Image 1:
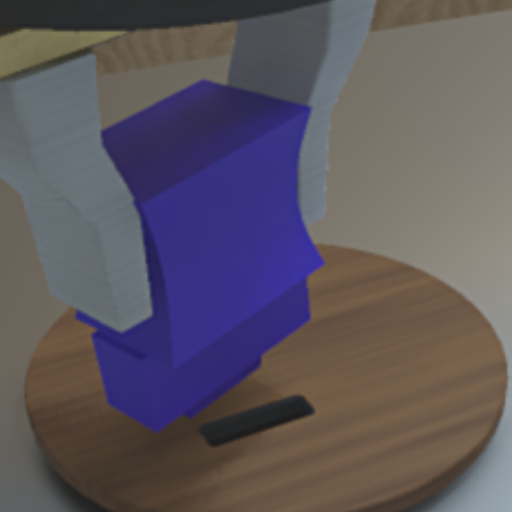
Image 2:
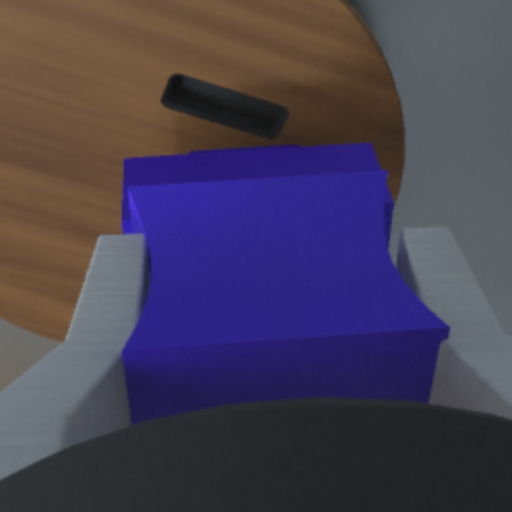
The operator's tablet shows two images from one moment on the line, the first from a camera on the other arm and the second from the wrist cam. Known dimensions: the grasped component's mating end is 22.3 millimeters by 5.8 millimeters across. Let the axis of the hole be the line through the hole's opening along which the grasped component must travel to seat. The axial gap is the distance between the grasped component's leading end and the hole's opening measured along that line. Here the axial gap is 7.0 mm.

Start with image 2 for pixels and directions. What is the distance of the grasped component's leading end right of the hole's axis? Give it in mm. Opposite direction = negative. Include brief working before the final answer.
Tip at (244, 159), hole at (225, 107)
Gap along the axis ≈ 7.0 mm
Pushed straight in, it lands at (243, 138)
Its miss has a component of 17.1 px right
Scale that way ≈ 5.1 px/mm
Offset = 17.1 / 5.1 = 3.4 mm
=> 3.4
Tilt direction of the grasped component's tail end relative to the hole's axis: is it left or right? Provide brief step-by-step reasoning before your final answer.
Tip at (244, 159)
50 mm back along its center line: (279, 371)
If it were straight, that would be at (256, 366)
The difference has a component of 22.8 px right
At about 7.16 px/mm, that's 22.8 / 7.16 = 3.2 mm
Its tail end leans asin(3.2 / 50) = 4° that way, so its tip points left
=> right
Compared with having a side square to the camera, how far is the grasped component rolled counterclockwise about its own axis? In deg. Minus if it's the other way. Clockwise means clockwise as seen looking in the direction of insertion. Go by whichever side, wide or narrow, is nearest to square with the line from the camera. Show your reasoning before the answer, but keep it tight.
Across its tip, its midline runs from (189, 162) to (299, 155)
Square to the camera, that would run from (190, 167) to (299, 150)
So it's rolled about 7° clockwise
=> -7
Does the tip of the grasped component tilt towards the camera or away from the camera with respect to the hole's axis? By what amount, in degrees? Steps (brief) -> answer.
If it were straight, the grasped component would be seen about 35° from end-on
It's seen about 37° from end-on
Its tail end leans 37 - 35 = 2° away from the camera, so its tip points towards the camera
=> 2° towards
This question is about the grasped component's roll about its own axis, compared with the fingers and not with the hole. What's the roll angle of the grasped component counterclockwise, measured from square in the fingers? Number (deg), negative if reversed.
0
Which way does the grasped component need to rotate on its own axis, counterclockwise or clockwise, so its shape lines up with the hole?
clockwise
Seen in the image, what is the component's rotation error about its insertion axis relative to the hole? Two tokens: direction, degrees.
anticlockwise 22
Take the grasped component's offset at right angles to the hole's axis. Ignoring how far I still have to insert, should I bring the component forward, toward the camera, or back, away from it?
I should bring it forward.
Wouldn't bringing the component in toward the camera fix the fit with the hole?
Yes
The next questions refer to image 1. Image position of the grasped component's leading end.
(217, 386)
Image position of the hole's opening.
(256, 420)
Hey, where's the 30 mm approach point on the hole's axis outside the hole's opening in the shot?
(249, 297)
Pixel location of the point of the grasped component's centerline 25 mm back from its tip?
(200, 285)
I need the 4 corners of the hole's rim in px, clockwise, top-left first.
(200, 427), (298, 395), (312, 412), (212, 445)
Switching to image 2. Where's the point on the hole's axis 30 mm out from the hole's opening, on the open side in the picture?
(227, 203)
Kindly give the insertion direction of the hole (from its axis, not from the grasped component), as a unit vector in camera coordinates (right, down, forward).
[0.00, -0.52, 0.85]
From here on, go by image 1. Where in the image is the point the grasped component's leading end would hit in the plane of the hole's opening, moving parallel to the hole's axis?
(219, 413)
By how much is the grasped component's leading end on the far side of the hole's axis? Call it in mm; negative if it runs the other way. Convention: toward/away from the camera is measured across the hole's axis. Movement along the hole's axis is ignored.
3.0
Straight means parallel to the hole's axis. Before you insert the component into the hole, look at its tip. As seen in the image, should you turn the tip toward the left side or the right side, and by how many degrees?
The left side, 4 degrees
